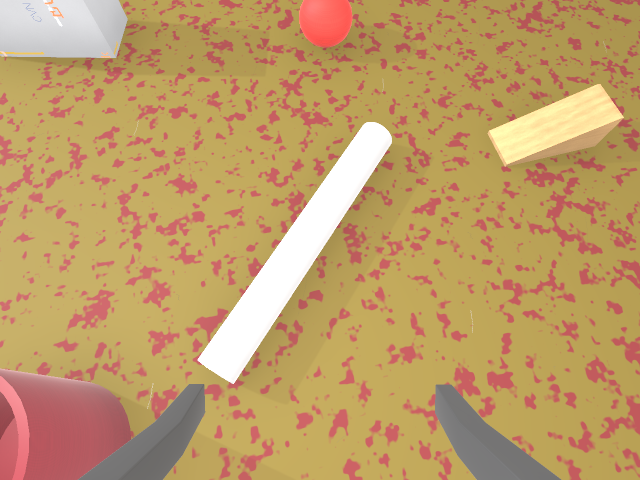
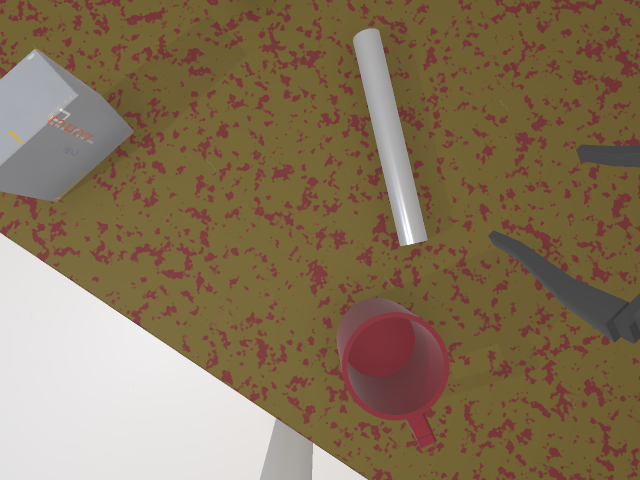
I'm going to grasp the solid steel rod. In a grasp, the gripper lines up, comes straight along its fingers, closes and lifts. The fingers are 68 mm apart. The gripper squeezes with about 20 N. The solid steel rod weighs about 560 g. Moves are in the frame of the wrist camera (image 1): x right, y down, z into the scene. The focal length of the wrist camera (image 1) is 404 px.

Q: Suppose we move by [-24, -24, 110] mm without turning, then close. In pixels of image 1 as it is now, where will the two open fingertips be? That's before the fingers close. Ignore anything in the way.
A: [217, 279] and [337, 279]

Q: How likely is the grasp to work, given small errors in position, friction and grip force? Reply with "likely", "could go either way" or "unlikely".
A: unlikely

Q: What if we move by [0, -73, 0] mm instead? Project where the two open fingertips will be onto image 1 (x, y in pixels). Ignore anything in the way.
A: [204, 152] and [435, 152]

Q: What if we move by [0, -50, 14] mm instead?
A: [215, 229] and [421, 229]
